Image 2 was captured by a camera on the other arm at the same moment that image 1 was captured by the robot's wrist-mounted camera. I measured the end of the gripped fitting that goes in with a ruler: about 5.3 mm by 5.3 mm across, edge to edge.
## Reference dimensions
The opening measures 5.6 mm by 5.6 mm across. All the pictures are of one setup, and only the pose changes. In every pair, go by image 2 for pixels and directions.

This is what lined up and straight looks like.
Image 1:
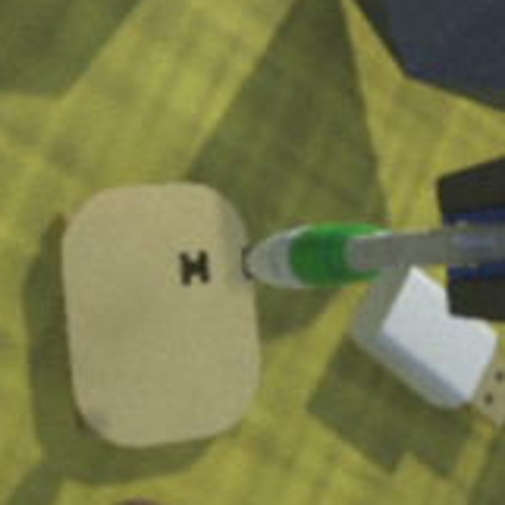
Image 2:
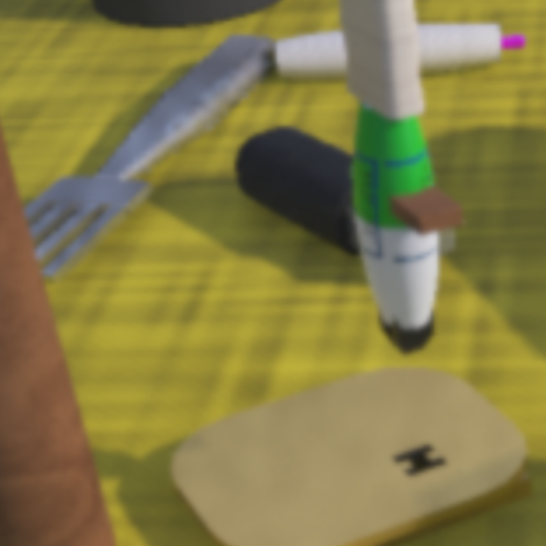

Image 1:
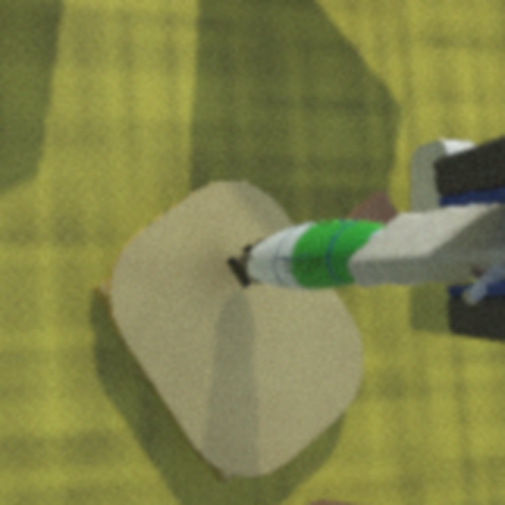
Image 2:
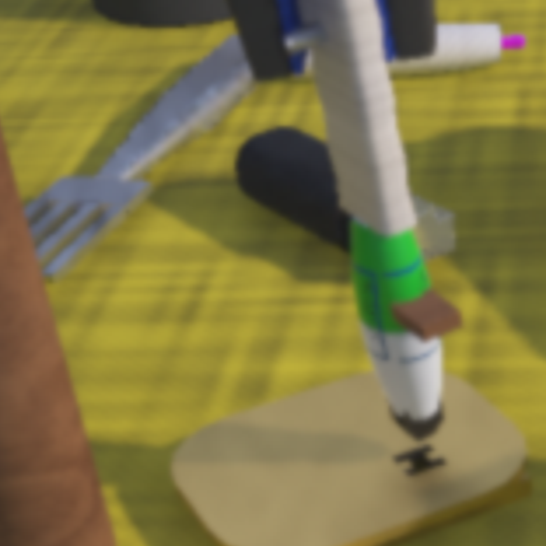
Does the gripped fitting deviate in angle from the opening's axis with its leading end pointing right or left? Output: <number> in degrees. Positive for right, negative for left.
4.8

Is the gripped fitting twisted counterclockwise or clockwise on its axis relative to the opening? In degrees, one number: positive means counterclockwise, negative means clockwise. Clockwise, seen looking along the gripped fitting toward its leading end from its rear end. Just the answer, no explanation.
2.8

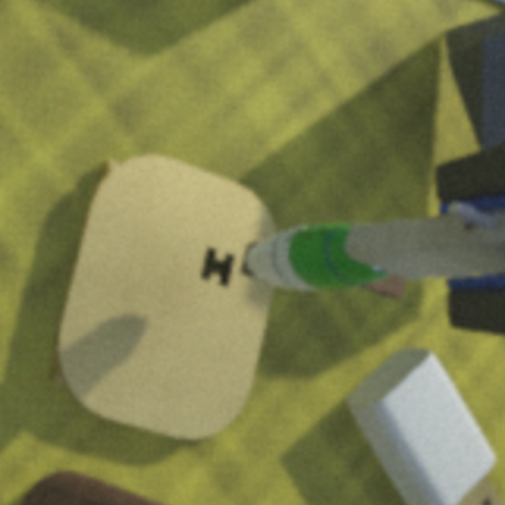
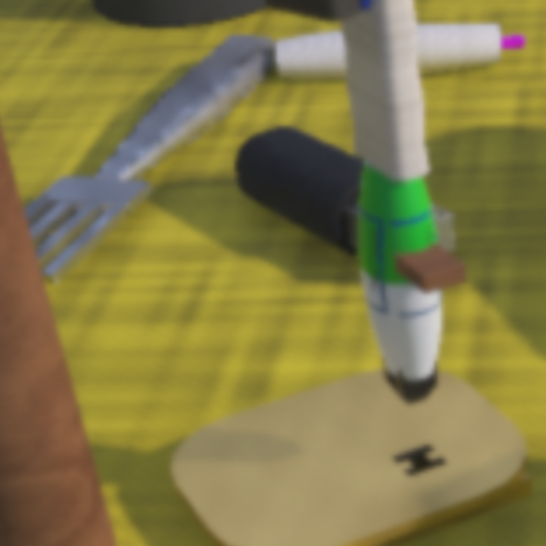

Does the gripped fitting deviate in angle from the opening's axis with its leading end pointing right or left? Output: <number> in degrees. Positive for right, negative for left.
0.0

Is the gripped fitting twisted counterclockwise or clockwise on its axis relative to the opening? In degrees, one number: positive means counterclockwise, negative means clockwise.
0.0

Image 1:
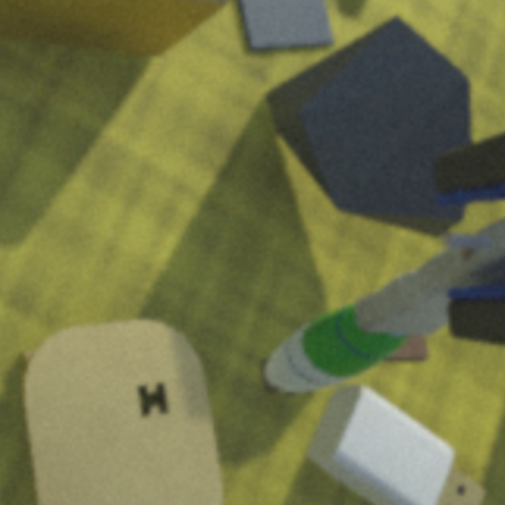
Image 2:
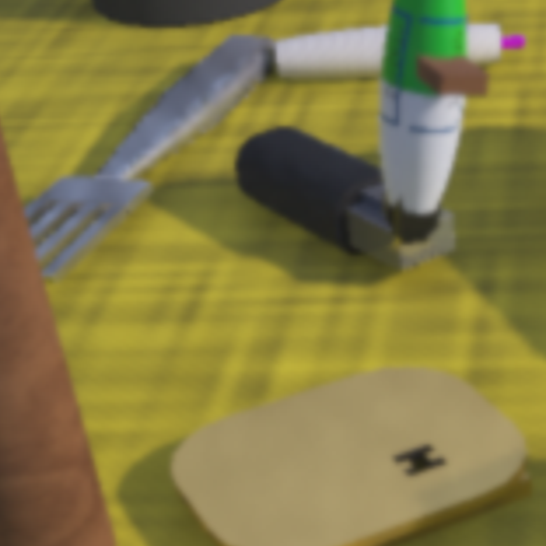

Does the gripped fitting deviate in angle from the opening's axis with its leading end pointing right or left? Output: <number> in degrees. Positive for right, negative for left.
-9.6

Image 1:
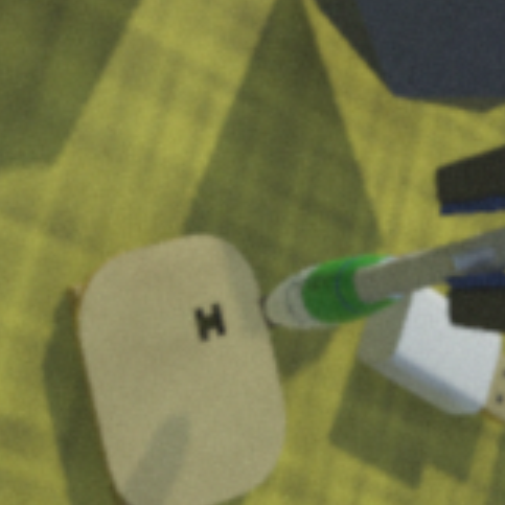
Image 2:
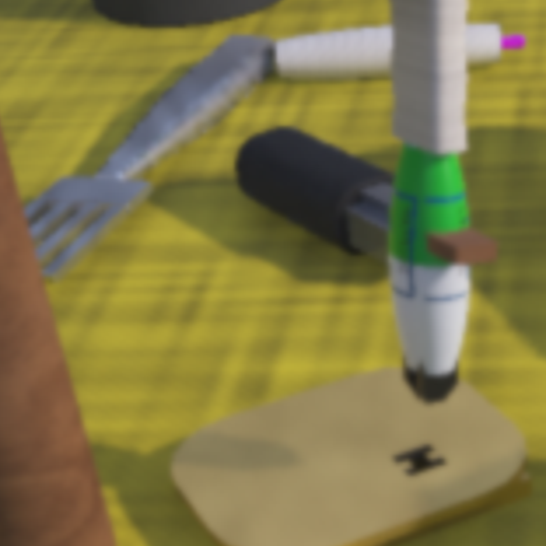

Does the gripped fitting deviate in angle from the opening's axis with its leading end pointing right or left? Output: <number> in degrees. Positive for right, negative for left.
-4.3
